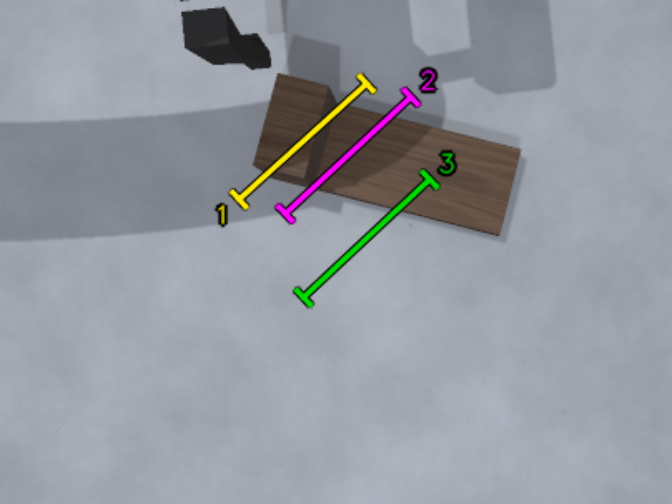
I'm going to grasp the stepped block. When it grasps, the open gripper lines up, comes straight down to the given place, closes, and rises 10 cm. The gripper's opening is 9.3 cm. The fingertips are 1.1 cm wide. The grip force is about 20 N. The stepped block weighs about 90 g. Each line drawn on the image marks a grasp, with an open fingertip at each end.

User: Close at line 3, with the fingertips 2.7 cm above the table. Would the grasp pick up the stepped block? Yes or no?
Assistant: No
